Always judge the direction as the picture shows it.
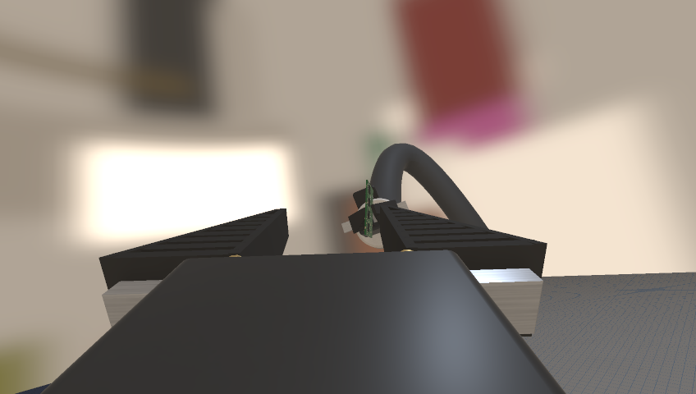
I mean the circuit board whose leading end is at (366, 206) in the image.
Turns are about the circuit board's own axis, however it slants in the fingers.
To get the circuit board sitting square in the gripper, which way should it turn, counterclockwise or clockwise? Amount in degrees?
counterclockwise, 21°
